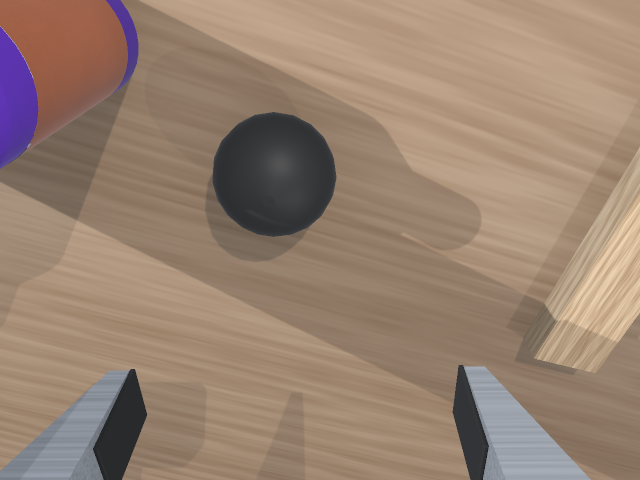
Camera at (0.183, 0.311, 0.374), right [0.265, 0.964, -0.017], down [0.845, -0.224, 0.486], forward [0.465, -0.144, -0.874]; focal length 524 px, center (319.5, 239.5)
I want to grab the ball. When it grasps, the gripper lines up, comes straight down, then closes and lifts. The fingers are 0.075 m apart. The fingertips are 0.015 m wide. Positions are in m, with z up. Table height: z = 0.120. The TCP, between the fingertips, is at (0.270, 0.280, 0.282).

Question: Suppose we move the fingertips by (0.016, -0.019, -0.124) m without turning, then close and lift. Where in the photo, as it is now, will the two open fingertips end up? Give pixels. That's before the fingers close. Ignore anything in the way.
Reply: (201, 227) and (362, 223)

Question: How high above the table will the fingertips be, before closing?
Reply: 0.038 m

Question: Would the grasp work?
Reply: No.

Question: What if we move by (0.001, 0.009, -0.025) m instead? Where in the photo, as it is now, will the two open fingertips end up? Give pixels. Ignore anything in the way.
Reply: (200, 322) and (470, 318)

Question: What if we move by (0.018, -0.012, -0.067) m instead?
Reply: (188, 299) and (390, 296)

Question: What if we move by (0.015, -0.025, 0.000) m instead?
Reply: (79, 451) and (367, 449)
